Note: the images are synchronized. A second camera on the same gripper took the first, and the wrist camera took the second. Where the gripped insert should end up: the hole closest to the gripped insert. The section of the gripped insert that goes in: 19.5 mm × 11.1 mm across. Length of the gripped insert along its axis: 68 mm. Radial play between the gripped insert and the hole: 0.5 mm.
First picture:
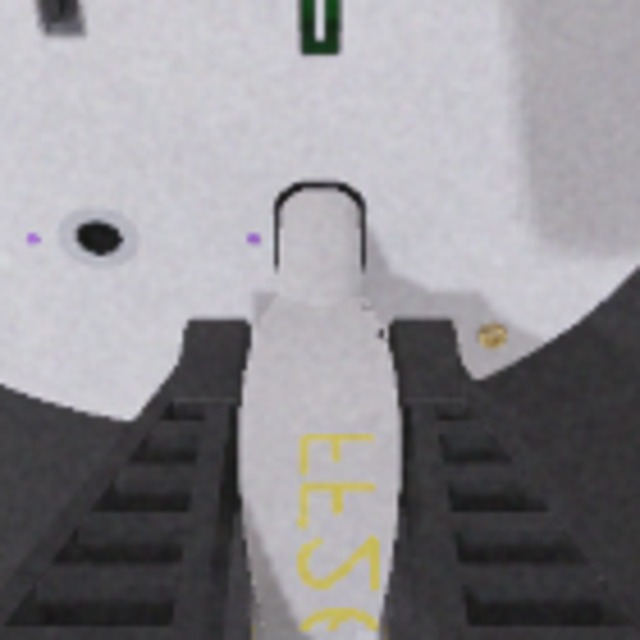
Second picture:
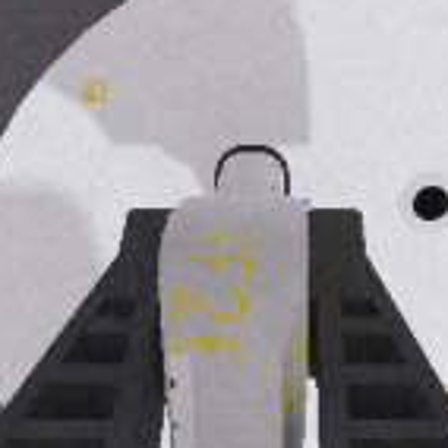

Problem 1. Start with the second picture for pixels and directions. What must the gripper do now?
It's lined up and straight, so push it straight in.
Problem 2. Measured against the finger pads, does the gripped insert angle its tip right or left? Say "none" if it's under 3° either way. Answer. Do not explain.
none
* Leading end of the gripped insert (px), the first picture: (319, 238)
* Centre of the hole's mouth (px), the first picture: (319, 238)
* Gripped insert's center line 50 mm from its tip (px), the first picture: (319, 528)
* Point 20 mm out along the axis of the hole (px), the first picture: (319, 339)
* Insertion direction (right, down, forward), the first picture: [0.00, -0.72, 0.70]
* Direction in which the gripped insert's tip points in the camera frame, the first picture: [0.00, -0.72, 0.70]
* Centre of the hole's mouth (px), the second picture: (252, 203)
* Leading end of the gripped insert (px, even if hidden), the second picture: (252, 203)
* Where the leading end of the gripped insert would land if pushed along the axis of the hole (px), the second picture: (252, 203)
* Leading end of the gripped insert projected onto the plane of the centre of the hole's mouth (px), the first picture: (319, 238)
